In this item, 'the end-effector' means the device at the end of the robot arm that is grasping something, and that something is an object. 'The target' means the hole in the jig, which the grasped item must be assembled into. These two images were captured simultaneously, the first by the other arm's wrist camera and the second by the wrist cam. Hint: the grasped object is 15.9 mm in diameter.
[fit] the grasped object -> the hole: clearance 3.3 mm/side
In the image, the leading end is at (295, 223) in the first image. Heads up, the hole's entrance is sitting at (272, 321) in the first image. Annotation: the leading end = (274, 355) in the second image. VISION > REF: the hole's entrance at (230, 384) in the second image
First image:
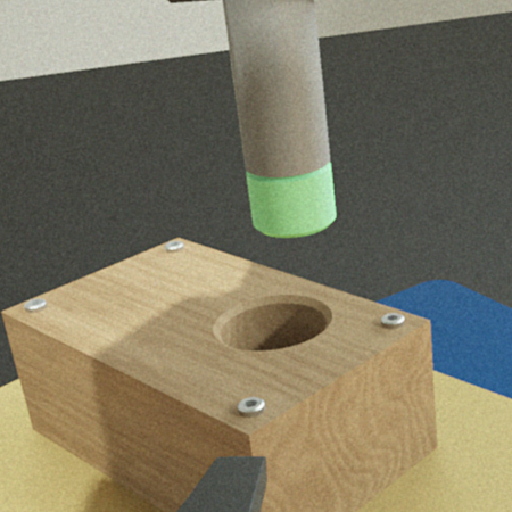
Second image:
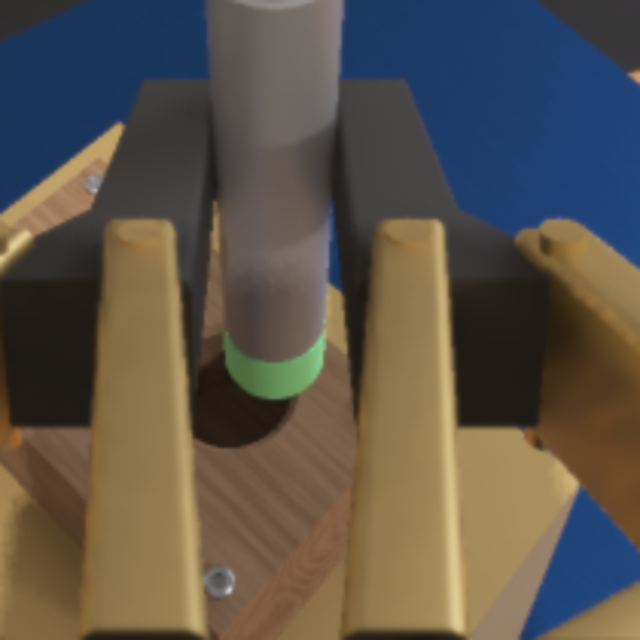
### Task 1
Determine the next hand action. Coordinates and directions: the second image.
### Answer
Move the object 7.7 mm to the left and 8.5 mm further from the camera. Then guide it straight in.
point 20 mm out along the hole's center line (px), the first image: (261, 234)
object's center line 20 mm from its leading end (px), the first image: (283, 123)
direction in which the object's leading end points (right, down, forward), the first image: [0.07, 0.91, 0.41]
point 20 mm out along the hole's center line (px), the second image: (227, 326)
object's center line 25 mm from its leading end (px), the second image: (274, 269)
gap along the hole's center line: 25.0 mm
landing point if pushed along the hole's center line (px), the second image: (274, 427)
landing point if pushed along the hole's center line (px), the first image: (308, 336)
